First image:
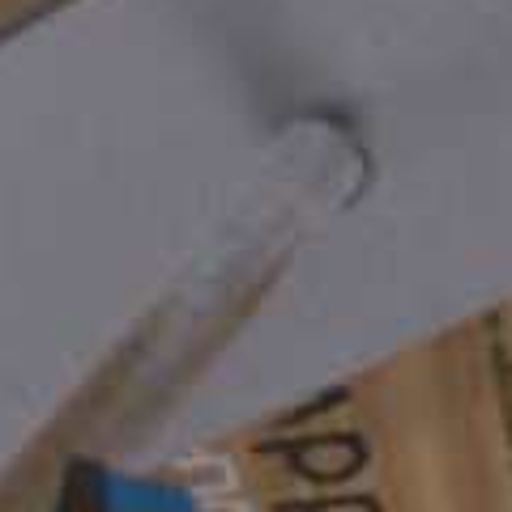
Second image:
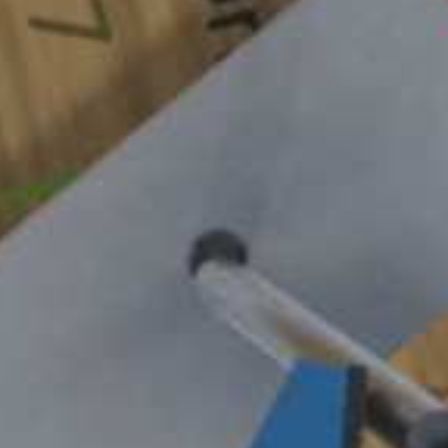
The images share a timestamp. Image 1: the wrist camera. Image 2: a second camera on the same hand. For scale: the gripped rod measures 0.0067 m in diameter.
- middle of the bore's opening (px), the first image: (320,174)
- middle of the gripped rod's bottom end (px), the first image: (319,160)
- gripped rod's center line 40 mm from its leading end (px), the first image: (72,462)
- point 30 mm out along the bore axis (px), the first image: (320,456)
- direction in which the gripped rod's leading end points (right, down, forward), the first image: [0.49, -0.55, 0.67]
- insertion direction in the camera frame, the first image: [0.10, -0.70, 0.70]
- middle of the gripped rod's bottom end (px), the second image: (219,281)
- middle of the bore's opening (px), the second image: (218,259)
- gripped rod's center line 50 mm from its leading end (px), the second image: (383,402)
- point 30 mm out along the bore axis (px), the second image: (197,302)
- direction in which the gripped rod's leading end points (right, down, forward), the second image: [-0.41, -0.30, 0.86]
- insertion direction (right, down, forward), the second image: [-0.02, -0.23, 0.97]
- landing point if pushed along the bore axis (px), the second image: (220,279)
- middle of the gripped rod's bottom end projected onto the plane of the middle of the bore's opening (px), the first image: (319,147)
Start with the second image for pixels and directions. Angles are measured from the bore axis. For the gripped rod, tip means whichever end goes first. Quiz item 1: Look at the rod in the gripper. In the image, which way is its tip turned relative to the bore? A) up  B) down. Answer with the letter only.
A
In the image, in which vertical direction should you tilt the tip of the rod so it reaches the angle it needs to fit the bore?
Down
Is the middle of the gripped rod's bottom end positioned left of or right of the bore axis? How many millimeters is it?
right, 0.2 mm
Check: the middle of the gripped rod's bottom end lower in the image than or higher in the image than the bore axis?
lower
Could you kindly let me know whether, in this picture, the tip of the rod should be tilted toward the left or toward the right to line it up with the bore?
The tip should be tilted toward the right.
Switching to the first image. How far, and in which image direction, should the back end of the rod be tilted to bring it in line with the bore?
23° to the right
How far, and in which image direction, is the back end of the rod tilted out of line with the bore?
23° to the left
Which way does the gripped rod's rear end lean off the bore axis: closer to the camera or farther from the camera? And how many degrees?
closer, 8°
